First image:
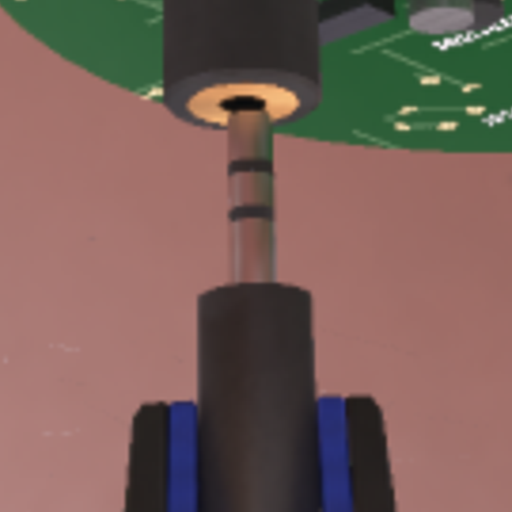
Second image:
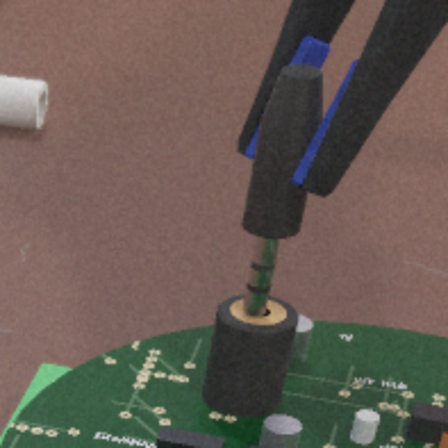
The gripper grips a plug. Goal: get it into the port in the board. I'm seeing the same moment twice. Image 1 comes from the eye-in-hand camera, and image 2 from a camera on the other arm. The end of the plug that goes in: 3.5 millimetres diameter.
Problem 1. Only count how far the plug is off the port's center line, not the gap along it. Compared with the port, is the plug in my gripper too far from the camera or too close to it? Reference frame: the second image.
It's too close to the camera.
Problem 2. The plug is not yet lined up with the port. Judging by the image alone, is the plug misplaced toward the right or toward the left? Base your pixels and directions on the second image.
Toward the left
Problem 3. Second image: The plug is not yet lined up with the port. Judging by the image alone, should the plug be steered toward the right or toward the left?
Toward the right
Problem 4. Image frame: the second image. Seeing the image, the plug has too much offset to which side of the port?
The left
